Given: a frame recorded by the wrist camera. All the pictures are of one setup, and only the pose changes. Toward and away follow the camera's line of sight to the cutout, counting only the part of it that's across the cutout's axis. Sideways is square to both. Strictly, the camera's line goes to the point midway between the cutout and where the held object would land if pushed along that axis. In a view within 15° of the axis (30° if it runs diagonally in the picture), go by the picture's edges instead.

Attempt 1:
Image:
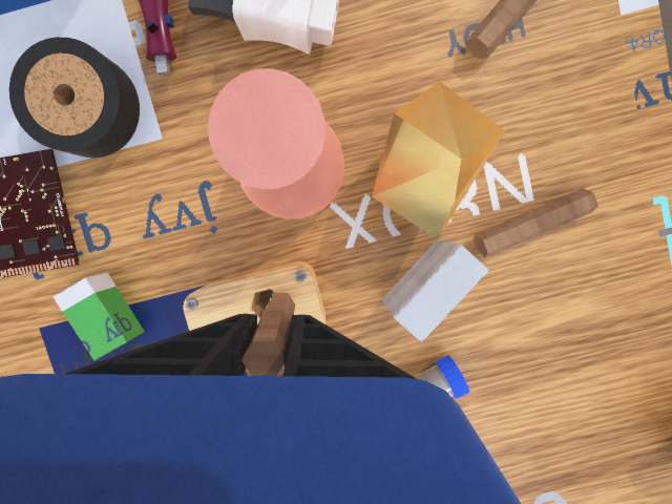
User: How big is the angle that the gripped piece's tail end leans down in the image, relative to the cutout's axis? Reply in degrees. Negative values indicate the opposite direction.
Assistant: 2.7
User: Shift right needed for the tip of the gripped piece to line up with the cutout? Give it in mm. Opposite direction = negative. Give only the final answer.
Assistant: -7
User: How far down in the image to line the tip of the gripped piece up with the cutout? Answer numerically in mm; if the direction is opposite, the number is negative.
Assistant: 0
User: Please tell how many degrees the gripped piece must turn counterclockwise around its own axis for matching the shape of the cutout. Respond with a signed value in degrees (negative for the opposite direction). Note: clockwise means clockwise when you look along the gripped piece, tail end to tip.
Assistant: 14.5
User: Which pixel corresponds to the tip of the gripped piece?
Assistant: (281, 305)
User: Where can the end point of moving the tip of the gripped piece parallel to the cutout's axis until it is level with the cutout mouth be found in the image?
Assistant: (281, 304)

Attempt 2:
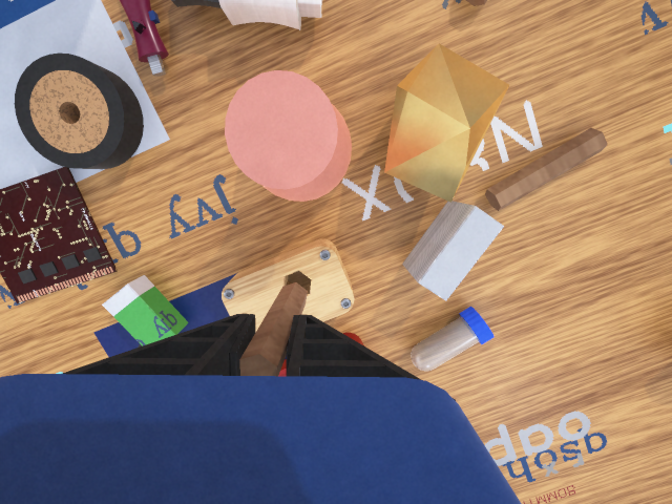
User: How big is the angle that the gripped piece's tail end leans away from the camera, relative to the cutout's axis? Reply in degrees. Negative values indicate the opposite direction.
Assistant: 5.9
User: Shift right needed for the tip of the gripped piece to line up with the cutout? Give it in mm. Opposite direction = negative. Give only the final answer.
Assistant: 0
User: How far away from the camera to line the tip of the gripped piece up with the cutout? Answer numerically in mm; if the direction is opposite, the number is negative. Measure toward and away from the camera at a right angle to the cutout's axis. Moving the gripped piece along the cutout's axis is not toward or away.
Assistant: 0
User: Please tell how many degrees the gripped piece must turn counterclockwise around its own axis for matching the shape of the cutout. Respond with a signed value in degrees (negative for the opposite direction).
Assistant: 1.9
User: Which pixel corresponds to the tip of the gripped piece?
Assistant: (294, 295)
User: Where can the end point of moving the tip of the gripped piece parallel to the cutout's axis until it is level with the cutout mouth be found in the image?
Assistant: (297, 285)

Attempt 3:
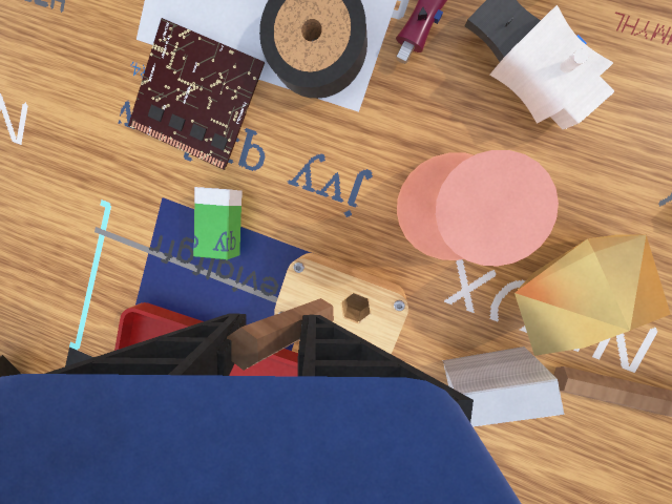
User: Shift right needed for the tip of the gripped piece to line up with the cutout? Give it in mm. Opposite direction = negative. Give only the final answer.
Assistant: 15
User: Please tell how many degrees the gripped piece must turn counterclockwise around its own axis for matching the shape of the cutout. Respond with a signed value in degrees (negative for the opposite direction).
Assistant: 5.5
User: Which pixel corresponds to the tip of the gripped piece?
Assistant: (321, 312)
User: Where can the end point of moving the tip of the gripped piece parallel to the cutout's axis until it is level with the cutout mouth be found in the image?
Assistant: (326, 303)

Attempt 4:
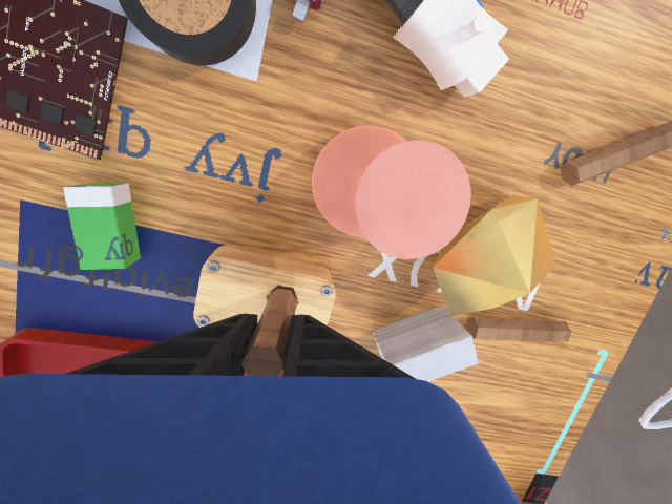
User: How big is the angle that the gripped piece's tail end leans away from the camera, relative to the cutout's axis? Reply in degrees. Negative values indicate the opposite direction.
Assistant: -4.5
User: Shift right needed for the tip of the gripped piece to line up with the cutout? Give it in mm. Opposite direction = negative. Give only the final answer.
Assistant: 0
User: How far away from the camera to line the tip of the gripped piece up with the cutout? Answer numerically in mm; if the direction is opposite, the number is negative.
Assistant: 1
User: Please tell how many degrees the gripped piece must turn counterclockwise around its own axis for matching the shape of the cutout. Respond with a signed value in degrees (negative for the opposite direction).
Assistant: -8.5
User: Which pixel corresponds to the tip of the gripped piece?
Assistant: (282, 301)
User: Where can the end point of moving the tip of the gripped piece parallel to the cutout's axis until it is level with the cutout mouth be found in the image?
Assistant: (282, 298)

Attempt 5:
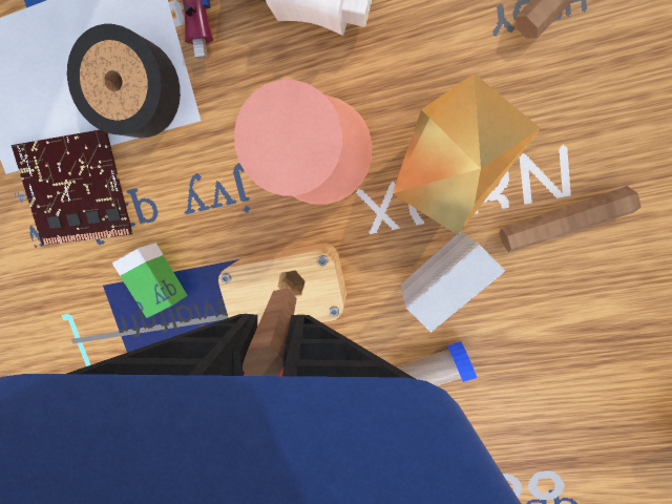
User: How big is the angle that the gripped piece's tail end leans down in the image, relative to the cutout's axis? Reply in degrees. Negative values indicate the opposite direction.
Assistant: -1.8
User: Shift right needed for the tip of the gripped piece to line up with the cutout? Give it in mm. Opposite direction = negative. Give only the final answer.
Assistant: -1
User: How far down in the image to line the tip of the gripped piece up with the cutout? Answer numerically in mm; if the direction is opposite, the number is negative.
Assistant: -2
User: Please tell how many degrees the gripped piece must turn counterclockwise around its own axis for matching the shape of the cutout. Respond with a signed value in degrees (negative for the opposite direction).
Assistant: 1.8
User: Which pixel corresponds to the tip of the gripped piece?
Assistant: (282, 301)
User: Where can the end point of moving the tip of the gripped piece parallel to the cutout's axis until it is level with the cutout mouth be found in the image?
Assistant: (292, 288)
